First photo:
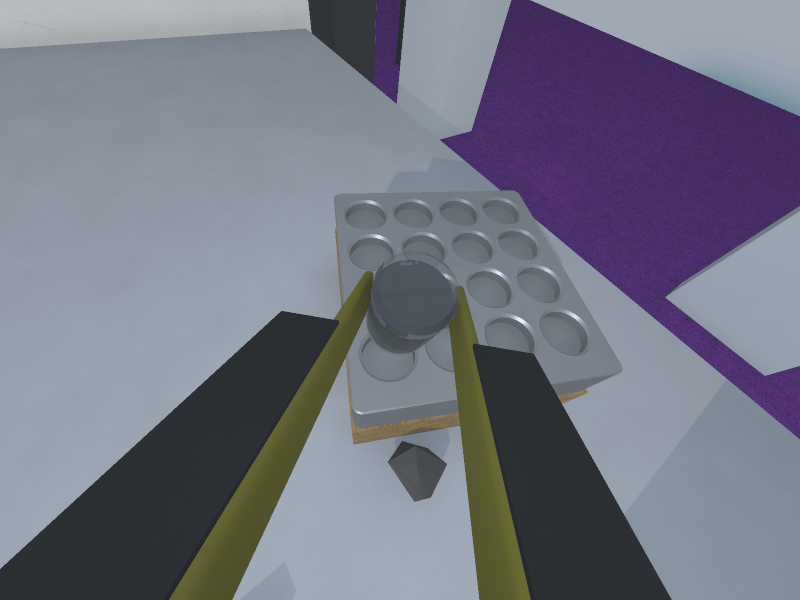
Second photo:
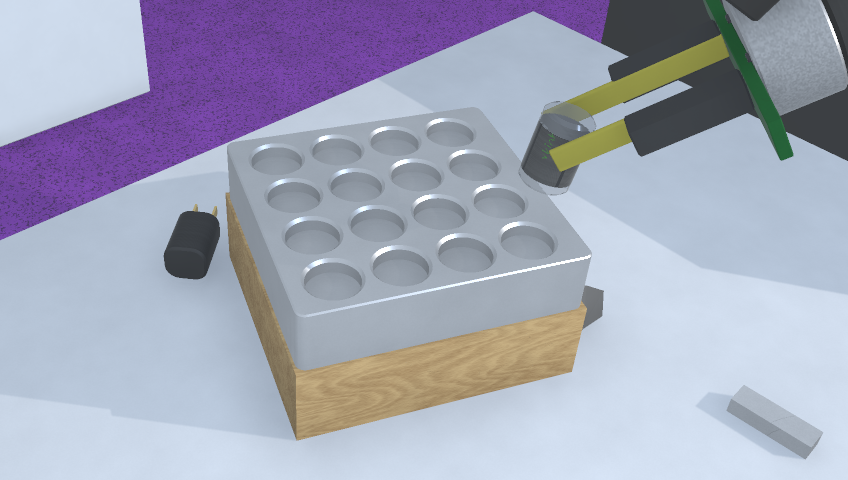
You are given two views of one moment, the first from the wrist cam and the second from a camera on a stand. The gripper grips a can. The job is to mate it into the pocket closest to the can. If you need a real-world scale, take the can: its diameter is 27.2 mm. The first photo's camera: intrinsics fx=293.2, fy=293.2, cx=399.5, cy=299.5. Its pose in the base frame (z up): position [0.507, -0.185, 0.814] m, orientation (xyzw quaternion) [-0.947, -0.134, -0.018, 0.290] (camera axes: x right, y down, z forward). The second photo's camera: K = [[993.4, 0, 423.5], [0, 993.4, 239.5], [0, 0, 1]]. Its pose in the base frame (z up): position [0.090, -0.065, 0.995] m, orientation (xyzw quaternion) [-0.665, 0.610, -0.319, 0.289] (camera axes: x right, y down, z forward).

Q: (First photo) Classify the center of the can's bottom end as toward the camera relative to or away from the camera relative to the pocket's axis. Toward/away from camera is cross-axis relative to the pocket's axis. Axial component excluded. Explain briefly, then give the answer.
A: The first photo: leading end at [398, 323], pocket at [388, 352]
The second photo: leading end at [542, 182], pocket at [528, 240]
Let g be the gap along the axis, d the offset away from the first photo's camera, and s the offset to the right in the first photo
s ≈ 1.5 mm
In the first photo it looks 12.5 mm out along the axis: 0.4 g + 0.92 d - 0.01 s = 12.5
In the second photo it looks 30.0 mm out along the axis: 0.79 g - 0.13 d + 0.6 s = 30.0
Solving: g = 36.5 mm, d = -2.3 mm
Answer: Toward
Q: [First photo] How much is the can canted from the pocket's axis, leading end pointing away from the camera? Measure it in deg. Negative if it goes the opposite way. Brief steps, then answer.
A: If it were straight, the can would be seen about 29° from end-on
It's seen about 17° from end-on
Its back end leans 29 - 17 = 12° toward the camera, so its leading end points away from the camera
Answer: 12
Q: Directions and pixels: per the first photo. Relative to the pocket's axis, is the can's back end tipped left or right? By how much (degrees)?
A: 5 deg right
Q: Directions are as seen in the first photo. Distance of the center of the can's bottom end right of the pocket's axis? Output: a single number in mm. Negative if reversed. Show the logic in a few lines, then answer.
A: Leading end at [398, 323], pocket at [388, 352]
Gap along the axis ≈ 36.7 mm
Pushed straight in, it lands at [390, 356]
Its miss has a component of 2.8 px right
Scale that way ≈ 1.89 px/mm
Offset = 2.8 / 1.89 = 1.5 mm
Answer: 1.5
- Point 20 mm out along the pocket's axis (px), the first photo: [392, 335]
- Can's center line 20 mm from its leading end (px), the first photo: [406, 309]
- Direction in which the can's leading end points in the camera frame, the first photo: [-0.15, 0.33, 0.93]
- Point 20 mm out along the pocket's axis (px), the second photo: [533, 210]
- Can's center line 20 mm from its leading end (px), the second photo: [556, 149]
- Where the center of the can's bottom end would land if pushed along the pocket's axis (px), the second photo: [532, 238]
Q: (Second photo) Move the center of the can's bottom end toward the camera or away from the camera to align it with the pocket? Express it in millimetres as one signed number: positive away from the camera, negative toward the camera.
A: -1.9
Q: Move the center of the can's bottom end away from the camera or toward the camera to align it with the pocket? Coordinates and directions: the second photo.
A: Toward
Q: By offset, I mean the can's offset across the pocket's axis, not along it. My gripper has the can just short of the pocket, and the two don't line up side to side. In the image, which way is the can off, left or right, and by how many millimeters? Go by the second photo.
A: Right, 1.9 mm
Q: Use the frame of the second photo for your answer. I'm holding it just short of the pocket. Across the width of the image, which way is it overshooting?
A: To the right.
